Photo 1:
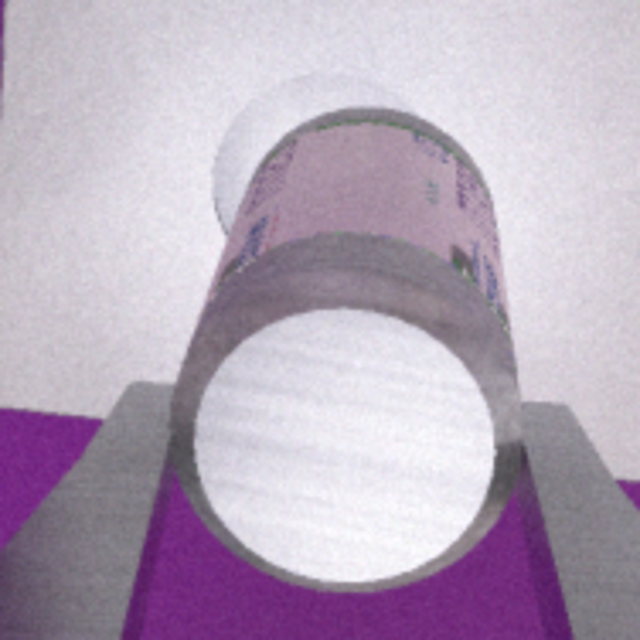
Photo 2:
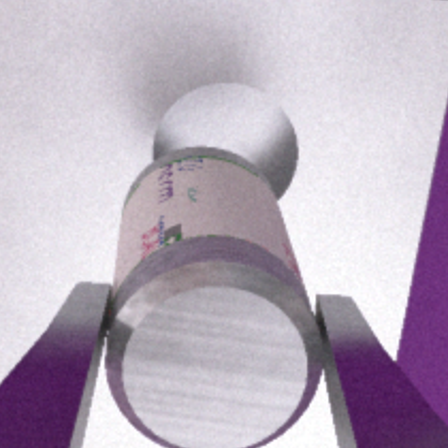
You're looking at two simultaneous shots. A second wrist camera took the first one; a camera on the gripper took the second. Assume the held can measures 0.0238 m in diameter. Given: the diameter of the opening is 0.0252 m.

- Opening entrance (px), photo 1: (327, 186)
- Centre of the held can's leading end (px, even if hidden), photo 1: (368, 224)
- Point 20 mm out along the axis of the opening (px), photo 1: (325, 245)
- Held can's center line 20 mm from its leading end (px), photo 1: (359, 299)
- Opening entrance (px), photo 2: (225, 154)
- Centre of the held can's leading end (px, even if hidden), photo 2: (200, 218)
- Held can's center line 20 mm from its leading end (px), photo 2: (205, 269)
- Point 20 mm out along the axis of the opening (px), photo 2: (226, 191)
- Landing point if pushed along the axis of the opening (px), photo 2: (201, 171)
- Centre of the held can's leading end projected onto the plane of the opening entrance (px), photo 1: (365, 158)
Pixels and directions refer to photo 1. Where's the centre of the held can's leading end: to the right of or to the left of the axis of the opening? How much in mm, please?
4.1 mm right
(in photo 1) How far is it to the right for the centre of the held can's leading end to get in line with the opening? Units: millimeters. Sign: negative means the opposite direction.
-4.1
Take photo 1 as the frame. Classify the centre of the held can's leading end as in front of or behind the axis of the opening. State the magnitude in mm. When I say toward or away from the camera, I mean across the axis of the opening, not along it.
3.2 mm in front
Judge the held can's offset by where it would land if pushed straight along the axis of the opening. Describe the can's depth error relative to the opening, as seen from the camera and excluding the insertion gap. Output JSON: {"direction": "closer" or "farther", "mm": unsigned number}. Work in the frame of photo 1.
{"direction": "closer", "mm": 3.2}
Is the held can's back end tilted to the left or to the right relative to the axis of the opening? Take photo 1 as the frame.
Left
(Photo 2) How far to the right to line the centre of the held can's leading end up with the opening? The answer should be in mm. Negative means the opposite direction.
4.1
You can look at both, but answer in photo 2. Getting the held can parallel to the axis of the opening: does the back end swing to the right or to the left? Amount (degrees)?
2.6° left
